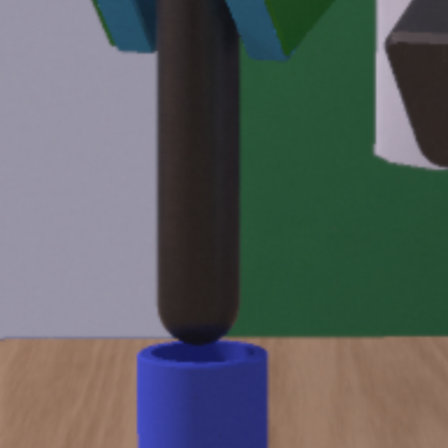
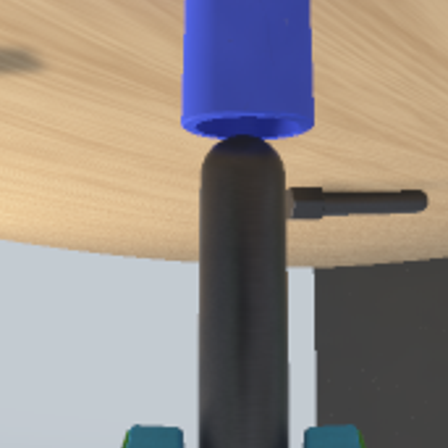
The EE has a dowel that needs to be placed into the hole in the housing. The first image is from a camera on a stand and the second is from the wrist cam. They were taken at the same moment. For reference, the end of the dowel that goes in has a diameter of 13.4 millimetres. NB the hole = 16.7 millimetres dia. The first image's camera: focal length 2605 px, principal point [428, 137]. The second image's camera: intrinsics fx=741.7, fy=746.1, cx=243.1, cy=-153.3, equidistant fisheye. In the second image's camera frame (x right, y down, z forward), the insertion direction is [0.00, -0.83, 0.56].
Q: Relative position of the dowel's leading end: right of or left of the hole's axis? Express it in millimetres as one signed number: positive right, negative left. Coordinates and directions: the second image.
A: -0.8

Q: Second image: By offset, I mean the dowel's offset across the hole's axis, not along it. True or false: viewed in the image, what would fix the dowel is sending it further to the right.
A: True

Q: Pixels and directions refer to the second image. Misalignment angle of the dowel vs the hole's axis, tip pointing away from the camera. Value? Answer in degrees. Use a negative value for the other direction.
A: 0

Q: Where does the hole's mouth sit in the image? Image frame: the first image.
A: [203, 352]

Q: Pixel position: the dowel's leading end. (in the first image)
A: [198, 344]

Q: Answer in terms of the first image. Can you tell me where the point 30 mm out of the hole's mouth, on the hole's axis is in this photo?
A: [202, 168]

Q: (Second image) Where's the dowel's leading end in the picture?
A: [242, 136]

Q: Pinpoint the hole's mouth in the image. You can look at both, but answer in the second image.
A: [247, 128]

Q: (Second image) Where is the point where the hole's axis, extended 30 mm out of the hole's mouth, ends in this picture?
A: [248, 315]

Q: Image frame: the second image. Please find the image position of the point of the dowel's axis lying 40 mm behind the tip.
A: [243, 386]

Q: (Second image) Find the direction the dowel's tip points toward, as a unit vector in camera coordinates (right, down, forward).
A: [0.00, -0.83, 0.56]

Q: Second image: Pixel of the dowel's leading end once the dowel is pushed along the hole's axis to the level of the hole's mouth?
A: [242, 128]

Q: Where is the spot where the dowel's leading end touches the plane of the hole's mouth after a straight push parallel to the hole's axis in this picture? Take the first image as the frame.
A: [198, 351]

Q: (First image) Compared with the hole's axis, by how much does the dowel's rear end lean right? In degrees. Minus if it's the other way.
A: 0
